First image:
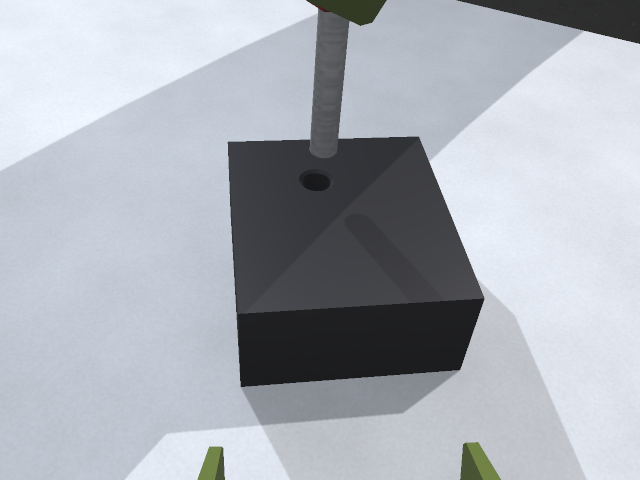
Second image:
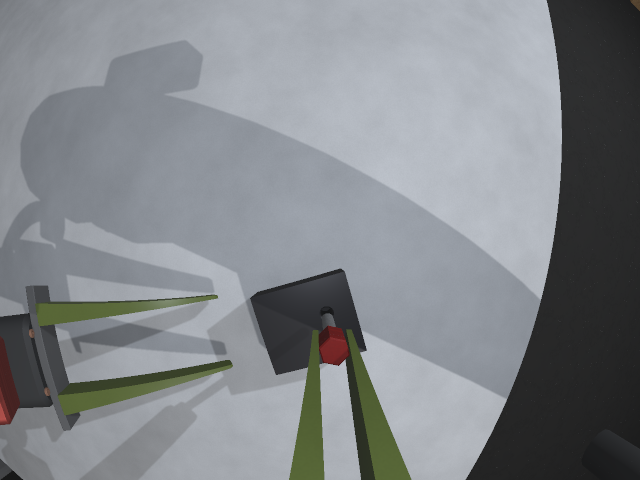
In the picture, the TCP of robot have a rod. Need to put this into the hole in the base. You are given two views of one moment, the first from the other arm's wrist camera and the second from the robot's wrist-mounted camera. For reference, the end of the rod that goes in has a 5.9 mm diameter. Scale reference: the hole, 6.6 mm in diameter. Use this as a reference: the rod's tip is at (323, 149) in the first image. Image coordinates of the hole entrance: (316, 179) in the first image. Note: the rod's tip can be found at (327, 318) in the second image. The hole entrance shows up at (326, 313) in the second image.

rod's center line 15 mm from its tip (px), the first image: (328, 89)
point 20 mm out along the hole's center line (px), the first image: (322, 103)
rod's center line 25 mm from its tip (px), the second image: (330, 332)
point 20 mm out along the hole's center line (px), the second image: (328, 322)
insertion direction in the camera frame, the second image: [-0.03, 0.02, 1.00]
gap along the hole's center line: 0.84 cm
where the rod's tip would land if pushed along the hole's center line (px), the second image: (326, 315)
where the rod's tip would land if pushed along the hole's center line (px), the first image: (320, 180)
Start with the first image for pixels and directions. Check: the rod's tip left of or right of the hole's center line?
right
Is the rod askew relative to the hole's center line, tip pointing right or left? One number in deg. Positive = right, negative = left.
0
